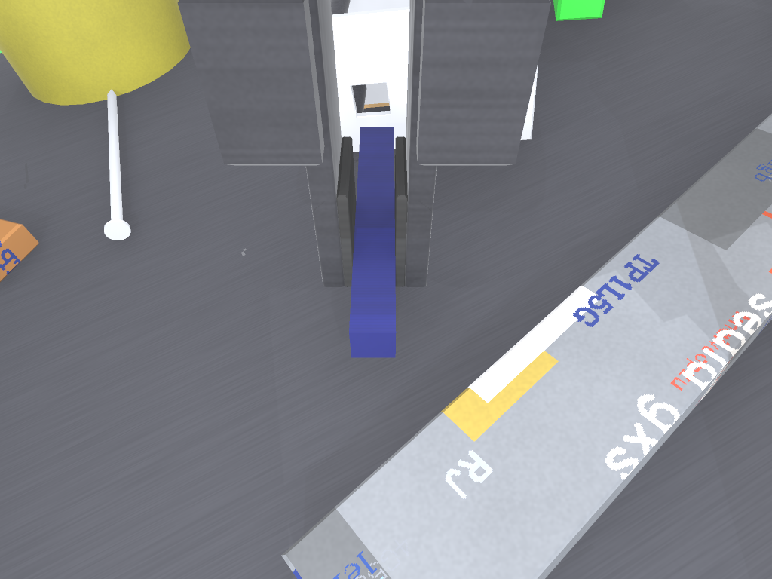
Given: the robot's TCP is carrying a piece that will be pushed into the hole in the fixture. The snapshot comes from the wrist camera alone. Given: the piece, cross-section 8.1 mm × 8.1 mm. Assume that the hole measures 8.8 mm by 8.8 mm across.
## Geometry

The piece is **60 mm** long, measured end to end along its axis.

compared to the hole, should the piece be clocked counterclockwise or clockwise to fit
counterclockwise
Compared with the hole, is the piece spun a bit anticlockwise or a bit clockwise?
clockwise
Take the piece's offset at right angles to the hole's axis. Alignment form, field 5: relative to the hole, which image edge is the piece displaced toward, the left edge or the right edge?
Right edge
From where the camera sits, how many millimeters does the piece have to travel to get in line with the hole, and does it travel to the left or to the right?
2.8 mm, to the left
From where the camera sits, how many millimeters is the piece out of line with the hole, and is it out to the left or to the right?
2.8 mm, to the right
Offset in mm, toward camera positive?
-4.0 mm
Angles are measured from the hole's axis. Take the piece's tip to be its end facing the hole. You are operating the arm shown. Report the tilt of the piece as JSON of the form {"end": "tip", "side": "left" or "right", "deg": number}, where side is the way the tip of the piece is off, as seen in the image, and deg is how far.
{"end": "tip", "side": "left", "deg": 3.2}
